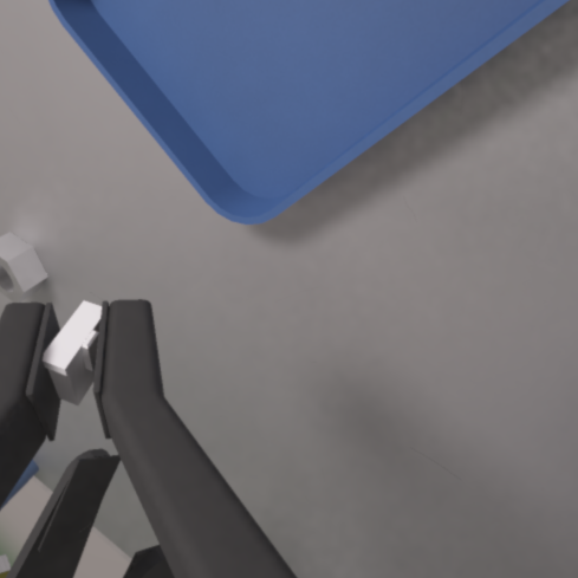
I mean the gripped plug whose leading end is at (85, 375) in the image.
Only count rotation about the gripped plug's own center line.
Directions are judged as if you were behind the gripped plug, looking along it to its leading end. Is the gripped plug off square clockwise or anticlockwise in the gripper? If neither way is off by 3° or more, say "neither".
Clockwise
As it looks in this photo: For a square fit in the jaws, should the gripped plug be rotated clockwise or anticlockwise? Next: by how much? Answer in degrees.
Anticlockwise, 24.7°
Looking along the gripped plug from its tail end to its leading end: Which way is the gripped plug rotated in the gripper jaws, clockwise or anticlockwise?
Clockwise
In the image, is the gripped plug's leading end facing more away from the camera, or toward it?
Away
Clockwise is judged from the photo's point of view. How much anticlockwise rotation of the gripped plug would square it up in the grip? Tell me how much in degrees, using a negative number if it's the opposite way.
+24.7
